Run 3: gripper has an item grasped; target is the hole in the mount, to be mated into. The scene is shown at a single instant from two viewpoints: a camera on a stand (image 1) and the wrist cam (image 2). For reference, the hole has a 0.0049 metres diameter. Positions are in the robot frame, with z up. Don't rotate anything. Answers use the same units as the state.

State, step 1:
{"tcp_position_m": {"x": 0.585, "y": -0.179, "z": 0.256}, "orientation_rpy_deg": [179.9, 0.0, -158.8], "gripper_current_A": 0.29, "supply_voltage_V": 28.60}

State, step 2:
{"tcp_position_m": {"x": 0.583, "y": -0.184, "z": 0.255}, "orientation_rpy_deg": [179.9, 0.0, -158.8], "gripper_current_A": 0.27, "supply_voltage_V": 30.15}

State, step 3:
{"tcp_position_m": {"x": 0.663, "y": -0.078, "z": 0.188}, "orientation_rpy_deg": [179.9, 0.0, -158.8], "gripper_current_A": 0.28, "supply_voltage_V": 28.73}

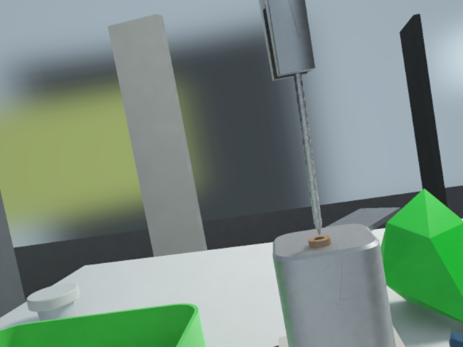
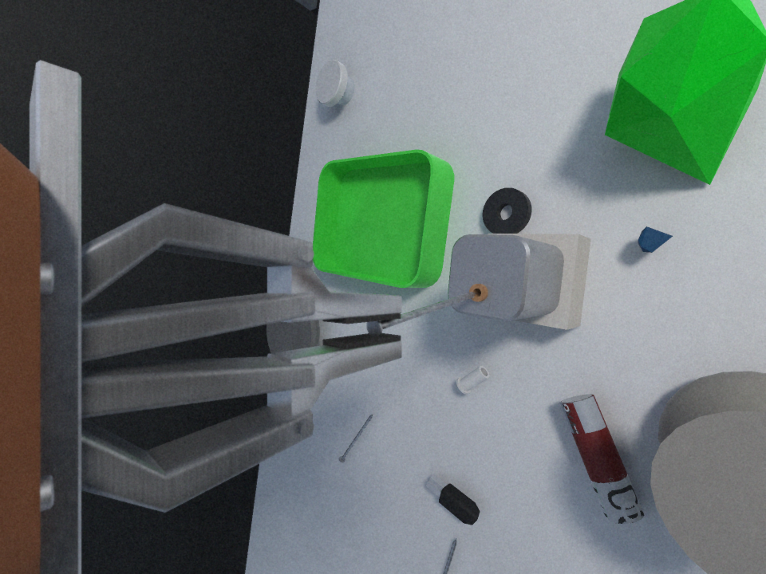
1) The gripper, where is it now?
{"x": 0.663, "y": -0.078, "z": 0.188}
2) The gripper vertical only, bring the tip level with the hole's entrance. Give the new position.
{"x": 0.663, "y": -0.078, "z": 0.186}
